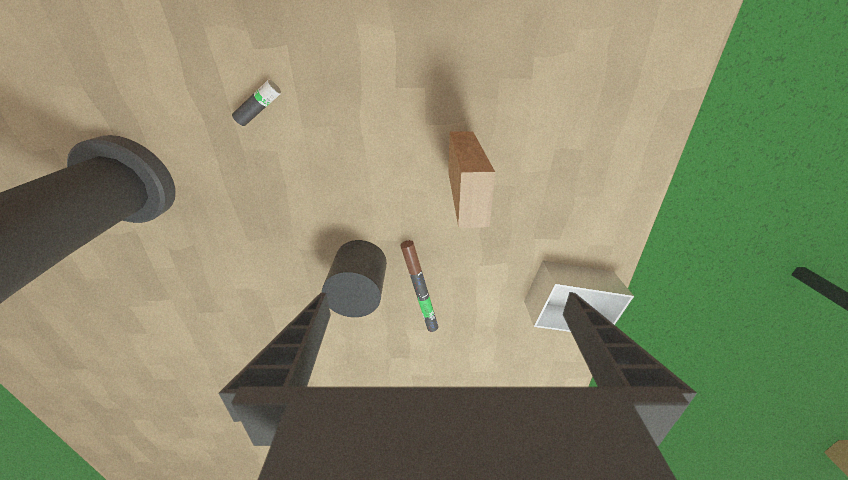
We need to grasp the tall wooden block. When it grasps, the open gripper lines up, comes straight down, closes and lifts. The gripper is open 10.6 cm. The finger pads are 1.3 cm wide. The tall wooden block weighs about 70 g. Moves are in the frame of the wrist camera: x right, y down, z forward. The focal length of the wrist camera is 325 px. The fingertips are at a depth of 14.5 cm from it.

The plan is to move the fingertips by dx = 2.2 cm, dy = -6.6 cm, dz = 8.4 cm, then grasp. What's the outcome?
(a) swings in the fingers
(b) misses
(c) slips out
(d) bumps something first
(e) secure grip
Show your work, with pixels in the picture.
Open fingertips: (395, 186) and (545, 186)
Their height above the table: 11.5 cm
Way in: clear.
The fingers overlap it by 0.3 cm from their tips.
Width at the pads: 2.2 cm
Once gripped, the pads press on it head-on.
Weight: about 70 g
Center of mass: (466, 172), 1.0 cm horizontally from the middle of where it's gripped
The pads can hold that.
Answer: e
